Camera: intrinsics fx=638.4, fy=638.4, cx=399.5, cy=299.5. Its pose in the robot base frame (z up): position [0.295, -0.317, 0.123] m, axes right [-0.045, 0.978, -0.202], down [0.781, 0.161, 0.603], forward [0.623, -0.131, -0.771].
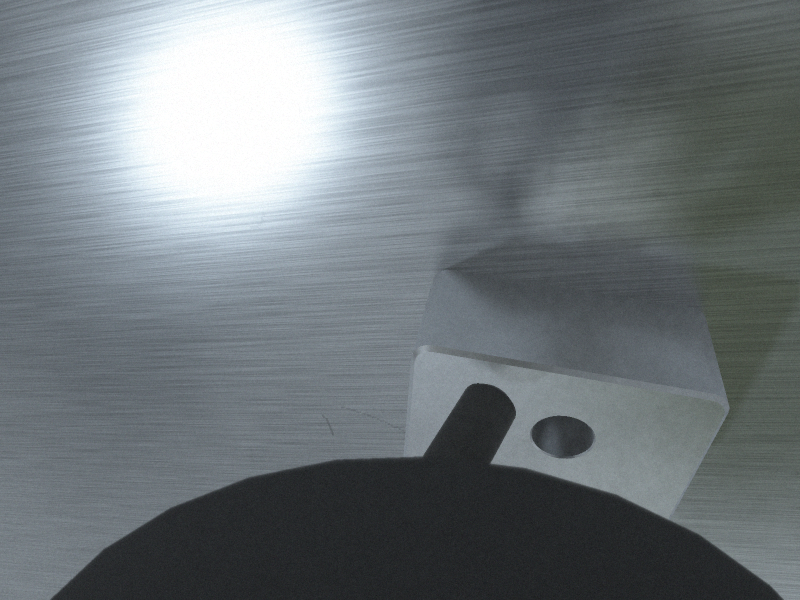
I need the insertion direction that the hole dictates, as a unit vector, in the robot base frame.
[0.00, 0.00, -1.00]
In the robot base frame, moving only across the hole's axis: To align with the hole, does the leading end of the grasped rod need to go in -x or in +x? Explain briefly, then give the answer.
Move right ≈ 14.3 mm, along [-0.13, 0.99, 0.00]
Move away from the camera ≈ 17.7 mm, along [0.99, 0.13, 0.00]
x: 14.3 × -0.13 + 17.7 × 0.99 = 15.7 mm
=> +x
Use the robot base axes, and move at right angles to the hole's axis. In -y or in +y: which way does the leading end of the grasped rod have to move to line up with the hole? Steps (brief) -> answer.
Move right ≈ 14.3 mm, along [-0.13, 0.99, 0.00]
Move away from the camera ≈ 17.7 mm, along [0.99, 0.13, 0.00]
y: 14.3 × 0.99 + 17.7 × 0.13 = 16.5 mm
=> +y
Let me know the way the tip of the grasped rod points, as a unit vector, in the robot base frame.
[-0.07, 0.31, -0.95]
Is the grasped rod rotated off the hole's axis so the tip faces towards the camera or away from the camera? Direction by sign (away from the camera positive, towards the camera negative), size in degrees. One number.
-2
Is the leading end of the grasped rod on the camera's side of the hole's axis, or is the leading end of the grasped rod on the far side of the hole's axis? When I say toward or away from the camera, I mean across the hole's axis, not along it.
camera's side
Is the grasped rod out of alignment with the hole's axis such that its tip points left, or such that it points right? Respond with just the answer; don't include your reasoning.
right
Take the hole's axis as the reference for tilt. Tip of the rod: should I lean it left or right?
Left.
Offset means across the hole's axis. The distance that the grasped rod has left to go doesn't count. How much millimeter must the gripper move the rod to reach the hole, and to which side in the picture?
14.3 mm to the right
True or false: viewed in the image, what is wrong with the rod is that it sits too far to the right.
False
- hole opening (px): (562, 437)
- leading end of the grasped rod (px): (492, 399)
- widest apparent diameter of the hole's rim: 63 px
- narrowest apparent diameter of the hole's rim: 40 px
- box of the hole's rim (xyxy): [531, 417, 593, 457]
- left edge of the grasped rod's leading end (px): (473, 393)
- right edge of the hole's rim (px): (593, 441)
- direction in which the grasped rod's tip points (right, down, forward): [0.50, -0.58, 0.65]
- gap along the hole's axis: 7.6 mm
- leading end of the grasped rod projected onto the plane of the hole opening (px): (495, 372)
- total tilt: 18 deg
